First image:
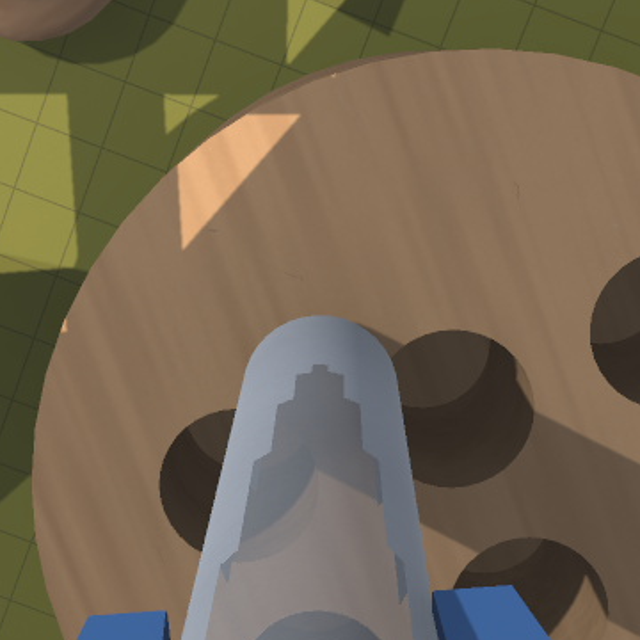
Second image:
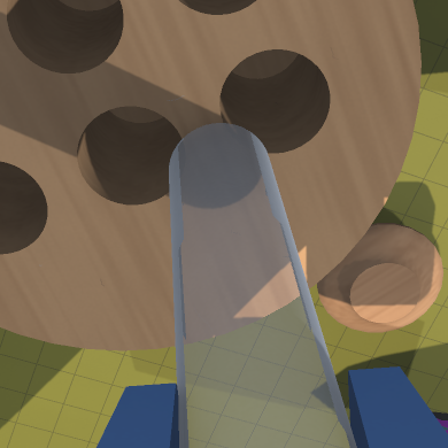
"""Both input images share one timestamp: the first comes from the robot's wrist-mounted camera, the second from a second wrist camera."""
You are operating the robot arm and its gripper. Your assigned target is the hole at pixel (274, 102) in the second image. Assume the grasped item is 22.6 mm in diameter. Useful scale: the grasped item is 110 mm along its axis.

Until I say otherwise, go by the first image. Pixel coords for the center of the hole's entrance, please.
[238, 486]

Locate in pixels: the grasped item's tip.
[320, 388]

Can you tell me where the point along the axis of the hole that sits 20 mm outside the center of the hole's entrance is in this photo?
[232, 529]

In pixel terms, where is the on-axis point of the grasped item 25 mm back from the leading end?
[318, 439]

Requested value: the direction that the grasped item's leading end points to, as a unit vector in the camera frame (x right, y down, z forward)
[0.08, -0.22, 0.97]

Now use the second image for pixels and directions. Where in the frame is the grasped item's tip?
[219, 169]

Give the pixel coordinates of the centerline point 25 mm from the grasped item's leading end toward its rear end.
[227, 218]

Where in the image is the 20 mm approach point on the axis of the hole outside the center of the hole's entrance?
[284, 139]

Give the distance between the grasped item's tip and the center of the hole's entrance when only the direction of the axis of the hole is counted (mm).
1 mm

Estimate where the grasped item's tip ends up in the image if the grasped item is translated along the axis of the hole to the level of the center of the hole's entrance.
[219, 168]

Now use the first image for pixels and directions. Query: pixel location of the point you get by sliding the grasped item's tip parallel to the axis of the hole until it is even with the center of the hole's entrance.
[320, 387]

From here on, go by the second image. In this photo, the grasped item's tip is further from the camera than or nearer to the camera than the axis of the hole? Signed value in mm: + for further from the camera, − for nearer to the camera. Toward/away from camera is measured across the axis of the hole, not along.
13

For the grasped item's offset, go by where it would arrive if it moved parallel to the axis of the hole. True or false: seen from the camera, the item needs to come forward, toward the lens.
True

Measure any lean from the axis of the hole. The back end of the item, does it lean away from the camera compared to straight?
No

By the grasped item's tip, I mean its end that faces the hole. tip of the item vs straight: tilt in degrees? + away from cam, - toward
+2°

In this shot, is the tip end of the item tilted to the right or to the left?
It's tilted to the left.

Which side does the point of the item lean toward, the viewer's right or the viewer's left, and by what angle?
The viewer's left, 2°

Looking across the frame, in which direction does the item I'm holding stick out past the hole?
To the left.

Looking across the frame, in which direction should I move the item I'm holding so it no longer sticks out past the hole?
To the right.

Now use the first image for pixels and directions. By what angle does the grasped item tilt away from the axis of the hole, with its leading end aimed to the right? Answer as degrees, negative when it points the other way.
1

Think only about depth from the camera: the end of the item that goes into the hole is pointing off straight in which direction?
Toward the camera

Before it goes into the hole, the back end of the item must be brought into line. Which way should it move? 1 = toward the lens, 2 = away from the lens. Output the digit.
1
